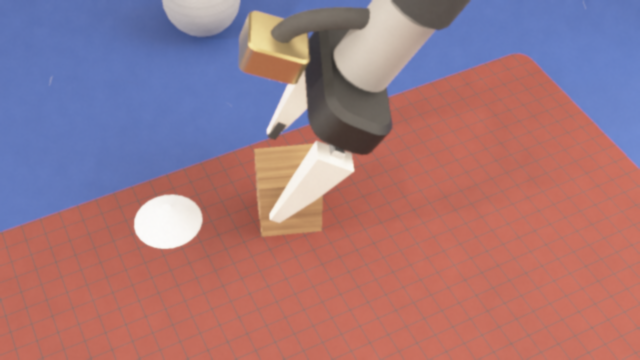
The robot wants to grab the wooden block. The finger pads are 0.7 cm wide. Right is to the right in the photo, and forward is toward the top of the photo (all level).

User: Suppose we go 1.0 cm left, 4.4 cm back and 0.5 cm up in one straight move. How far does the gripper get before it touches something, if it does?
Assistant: About 3.4 cm
